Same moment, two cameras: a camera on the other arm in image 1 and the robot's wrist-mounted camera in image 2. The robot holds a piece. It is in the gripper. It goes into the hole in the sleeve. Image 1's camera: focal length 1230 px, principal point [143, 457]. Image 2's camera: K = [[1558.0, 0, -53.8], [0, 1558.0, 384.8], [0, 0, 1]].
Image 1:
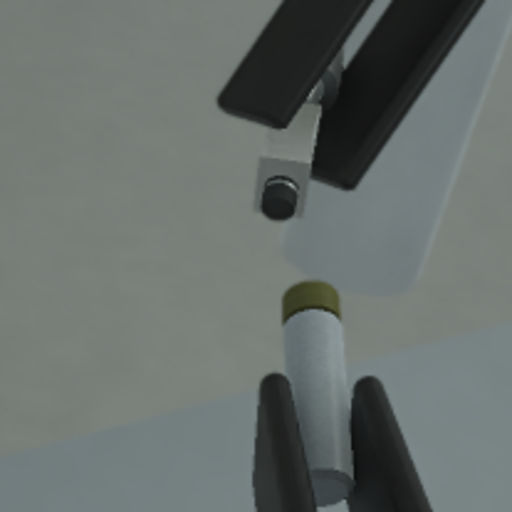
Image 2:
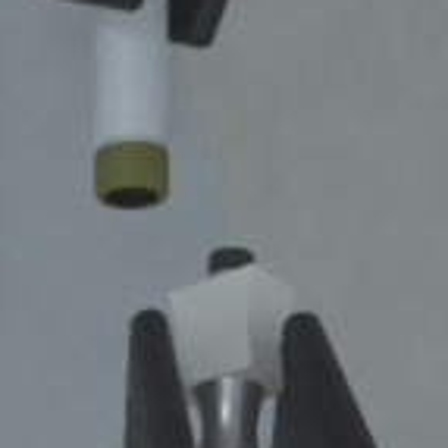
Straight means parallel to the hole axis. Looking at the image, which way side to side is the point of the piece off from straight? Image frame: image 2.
Right
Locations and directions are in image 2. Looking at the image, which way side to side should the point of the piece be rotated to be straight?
Left
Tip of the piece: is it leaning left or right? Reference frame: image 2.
Right.
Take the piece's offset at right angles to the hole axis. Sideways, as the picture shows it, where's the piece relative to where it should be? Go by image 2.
Too far right
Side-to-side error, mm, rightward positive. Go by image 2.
12.2 mm
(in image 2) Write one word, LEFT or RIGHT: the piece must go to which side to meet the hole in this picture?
LEFT
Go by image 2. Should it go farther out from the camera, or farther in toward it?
Farther out from the camera, 2.0 mm.
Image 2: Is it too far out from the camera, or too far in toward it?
Too far in toward the camera, 2.0 mm.
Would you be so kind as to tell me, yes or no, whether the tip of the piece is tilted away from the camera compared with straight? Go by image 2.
Yes
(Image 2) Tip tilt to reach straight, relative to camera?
9.7° toward the camera.
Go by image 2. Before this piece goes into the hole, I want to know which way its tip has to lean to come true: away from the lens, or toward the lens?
Toward the lens
